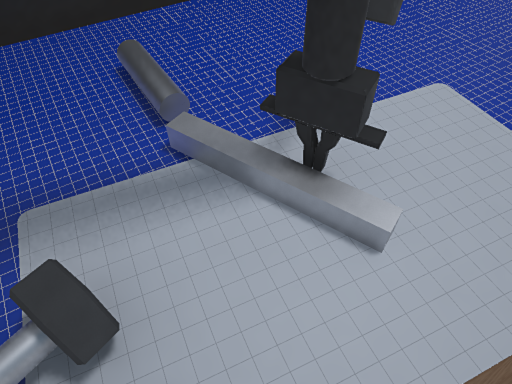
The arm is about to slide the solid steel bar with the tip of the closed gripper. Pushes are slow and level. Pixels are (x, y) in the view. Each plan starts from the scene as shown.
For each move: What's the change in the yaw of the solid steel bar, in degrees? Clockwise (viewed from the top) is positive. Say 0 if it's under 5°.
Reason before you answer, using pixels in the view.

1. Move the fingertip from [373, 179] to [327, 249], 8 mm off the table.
Center of mass: [271, 173]
Looking along the push, its line passes 81 mm left of the center of mass.
Pushing on the left turns it clockwise.
Answer: 25

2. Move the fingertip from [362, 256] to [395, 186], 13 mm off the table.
Center of mass: [271, 173]
Looking along the push, its line passes 105 mm right of the center of mass.
Pushing on the right turns it counterclockwise.
Answer: -26

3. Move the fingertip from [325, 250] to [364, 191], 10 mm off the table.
Center of mass: [271, 173]
Looking along the push, its line passes 81 mm right of the center of mass.
Pushing on the right turns it counterclockwise.
Answer: -21

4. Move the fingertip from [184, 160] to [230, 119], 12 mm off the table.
Center of mass: [271, 173]
Looking along the push, its line passes 83 mm left of the center of mass.
Pushing on the left turns it clockwise.
Answer: 27

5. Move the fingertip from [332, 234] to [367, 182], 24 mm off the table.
Center of mass: [271, 173]
Looking along the push, its line passes 81 mm right of the center of mass.
Pushing on the right turns it counterclockwise.
Answer: -21
